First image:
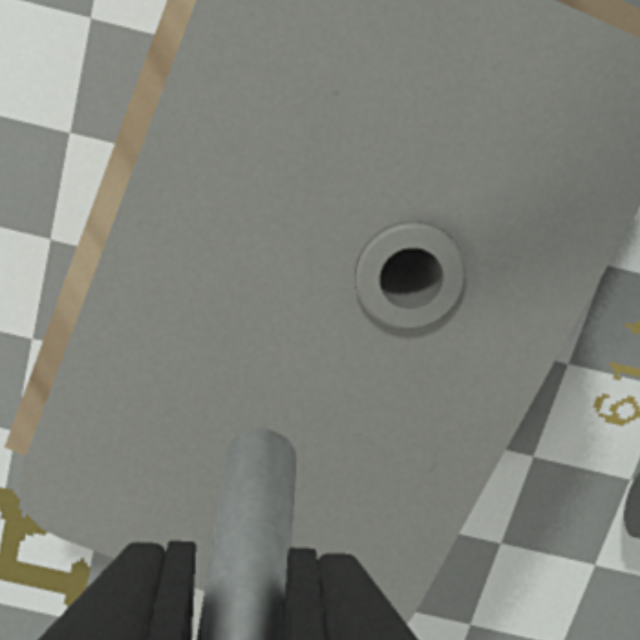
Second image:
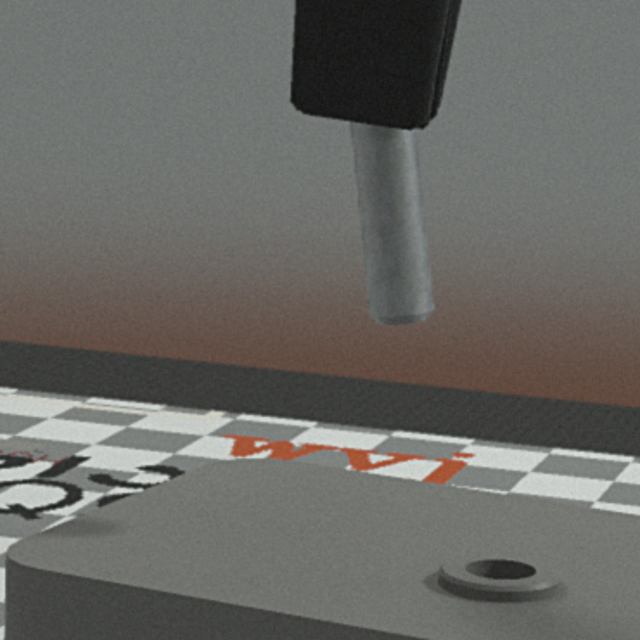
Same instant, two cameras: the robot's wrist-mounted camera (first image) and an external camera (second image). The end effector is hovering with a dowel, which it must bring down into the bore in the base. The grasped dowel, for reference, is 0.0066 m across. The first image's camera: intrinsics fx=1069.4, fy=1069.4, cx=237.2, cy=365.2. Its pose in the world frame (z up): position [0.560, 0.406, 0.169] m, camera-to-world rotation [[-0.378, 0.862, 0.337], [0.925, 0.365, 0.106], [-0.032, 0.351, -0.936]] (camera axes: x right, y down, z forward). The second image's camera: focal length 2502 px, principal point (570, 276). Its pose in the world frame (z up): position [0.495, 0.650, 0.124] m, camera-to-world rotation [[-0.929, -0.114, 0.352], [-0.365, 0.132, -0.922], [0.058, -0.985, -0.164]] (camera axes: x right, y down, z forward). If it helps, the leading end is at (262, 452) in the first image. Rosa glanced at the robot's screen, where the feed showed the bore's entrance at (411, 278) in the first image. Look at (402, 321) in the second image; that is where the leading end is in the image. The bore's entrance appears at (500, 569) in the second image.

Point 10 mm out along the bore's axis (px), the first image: (423, 305)
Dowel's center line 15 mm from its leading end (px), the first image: (250, 553)
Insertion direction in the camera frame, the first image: [0.03, -0.35, 0.94]
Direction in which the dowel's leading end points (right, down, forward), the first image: [0.08, -0.49, 0.87]
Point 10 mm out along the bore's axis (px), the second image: (506, 469)
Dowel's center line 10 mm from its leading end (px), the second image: (393, 224)
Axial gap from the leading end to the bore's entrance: 20.9 mm
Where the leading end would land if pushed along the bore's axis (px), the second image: (393, 520)
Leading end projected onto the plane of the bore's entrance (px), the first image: (264, 373)

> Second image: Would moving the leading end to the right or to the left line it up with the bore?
Right

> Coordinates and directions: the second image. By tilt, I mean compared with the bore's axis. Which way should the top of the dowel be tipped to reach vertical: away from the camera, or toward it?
toward

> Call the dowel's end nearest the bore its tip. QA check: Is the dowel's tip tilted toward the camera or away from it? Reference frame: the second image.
The tip is tilted 3° toward the camera.

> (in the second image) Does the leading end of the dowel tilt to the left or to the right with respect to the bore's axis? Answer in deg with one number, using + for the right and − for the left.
+9

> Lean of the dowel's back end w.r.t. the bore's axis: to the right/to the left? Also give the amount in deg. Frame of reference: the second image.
9° left

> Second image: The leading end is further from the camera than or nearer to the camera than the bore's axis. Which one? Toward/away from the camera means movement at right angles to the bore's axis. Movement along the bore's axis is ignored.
Further

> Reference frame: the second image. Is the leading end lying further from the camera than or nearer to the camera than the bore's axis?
Further
